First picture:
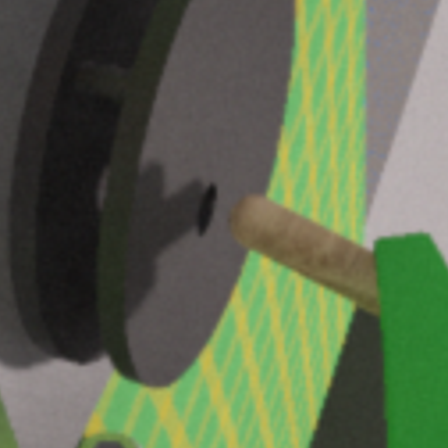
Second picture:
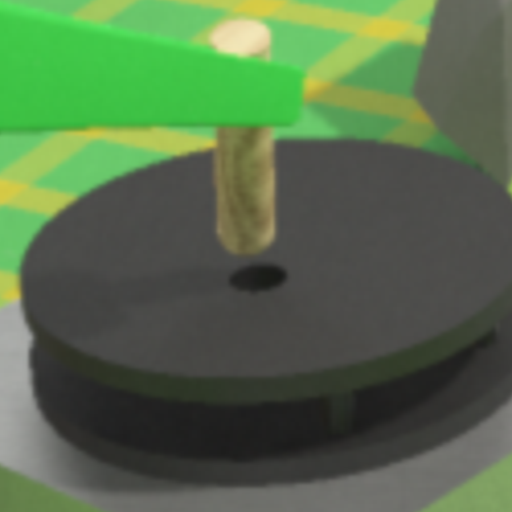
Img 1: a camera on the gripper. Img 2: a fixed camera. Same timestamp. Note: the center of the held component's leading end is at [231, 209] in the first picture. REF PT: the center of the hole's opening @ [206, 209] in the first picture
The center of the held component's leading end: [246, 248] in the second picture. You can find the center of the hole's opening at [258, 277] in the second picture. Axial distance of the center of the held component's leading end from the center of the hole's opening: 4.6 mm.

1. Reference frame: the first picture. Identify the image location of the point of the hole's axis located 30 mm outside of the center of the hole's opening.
[383, 254]
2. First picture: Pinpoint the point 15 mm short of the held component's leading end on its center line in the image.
[313, 251]
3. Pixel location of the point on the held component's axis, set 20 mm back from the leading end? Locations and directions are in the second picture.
[243, 148]
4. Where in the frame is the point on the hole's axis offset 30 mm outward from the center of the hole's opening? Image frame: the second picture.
[240, 103]
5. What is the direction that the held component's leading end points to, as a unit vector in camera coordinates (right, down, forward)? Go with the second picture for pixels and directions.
[-0.01, 0.80, 0.61]
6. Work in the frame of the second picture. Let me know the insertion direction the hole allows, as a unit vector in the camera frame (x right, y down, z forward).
[0.07, 0.91, 0.41]
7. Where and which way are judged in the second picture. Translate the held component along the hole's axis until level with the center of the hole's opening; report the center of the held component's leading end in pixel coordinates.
[249, 275]
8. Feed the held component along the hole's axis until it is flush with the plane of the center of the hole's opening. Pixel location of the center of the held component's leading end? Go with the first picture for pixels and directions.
[205, 203]
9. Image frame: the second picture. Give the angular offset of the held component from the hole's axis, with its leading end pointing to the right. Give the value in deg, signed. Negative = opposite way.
-3
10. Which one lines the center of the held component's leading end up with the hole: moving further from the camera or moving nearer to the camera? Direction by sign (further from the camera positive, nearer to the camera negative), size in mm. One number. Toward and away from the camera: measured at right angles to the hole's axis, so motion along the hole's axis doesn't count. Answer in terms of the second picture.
-1.2
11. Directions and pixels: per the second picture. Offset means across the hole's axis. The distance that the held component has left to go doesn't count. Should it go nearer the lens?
Yes
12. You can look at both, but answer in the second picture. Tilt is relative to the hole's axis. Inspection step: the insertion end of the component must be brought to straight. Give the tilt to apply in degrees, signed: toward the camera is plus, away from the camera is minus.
14°
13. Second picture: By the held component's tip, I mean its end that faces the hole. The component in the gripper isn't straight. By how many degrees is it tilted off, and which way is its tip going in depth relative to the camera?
14°, tip away from the camera
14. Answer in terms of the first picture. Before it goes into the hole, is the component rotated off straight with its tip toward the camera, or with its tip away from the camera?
It's rotated with its tip toward the camera.
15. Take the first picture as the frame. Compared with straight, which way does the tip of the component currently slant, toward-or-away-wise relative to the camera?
Toward the camera
